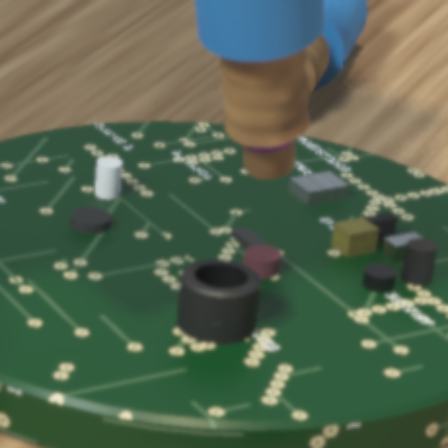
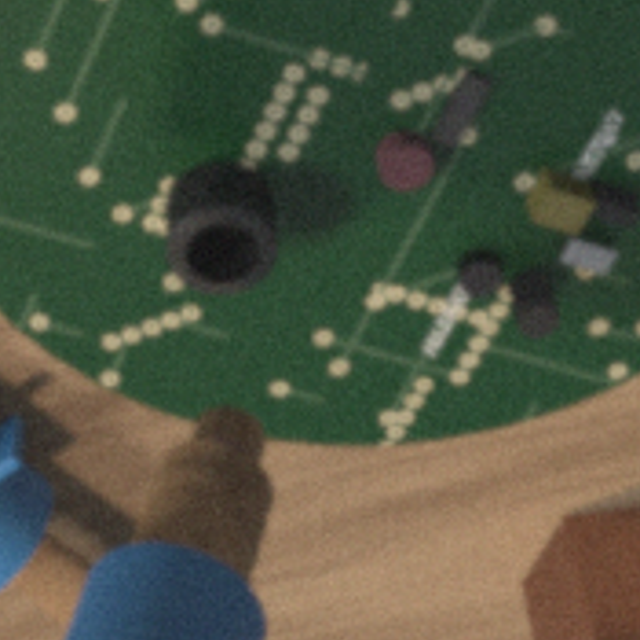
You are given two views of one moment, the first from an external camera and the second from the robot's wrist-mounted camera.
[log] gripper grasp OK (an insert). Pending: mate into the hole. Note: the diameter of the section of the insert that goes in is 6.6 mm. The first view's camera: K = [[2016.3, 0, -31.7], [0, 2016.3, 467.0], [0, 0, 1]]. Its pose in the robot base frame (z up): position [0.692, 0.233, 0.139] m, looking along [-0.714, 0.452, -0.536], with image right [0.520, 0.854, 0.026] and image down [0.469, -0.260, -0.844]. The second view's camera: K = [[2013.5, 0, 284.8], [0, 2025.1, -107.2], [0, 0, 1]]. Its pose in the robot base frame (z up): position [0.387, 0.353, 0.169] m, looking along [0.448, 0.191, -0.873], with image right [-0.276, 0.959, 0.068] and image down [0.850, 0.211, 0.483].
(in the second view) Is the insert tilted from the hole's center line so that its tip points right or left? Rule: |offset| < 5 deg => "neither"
right
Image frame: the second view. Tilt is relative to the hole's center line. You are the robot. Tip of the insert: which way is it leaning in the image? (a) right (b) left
a
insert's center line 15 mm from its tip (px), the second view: x=191, y=560
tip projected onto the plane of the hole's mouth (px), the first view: x=255, y=290
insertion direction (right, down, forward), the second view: [-0.07, -0.48, 0.87]
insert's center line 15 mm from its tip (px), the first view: x=263, y=65
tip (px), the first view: x=270, y=165
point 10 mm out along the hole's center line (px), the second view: x=227, y=323
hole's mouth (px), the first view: x=221, y=275
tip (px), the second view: x=231, y=433
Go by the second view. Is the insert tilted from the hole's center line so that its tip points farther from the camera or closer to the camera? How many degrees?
0.8 deg farther
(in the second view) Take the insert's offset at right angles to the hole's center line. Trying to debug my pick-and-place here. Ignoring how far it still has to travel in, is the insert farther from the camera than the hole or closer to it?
Farther
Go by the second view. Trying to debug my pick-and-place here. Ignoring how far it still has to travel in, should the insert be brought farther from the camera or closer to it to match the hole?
Closer
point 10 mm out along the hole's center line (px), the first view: x=228, y=208
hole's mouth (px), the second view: x=222, y=253
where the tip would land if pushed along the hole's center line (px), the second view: x=223, y=300
